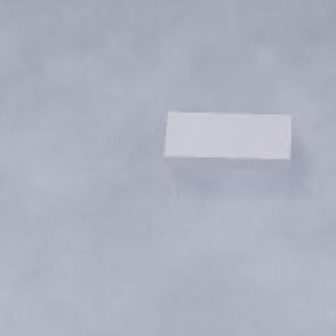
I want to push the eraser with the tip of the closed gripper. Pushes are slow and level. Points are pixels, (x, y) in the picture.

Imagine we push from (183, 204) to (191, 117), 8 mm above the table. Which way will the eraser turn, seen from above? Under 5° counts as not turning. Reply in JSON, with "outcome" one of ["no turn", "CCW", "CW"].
{"outcome": "CW"}
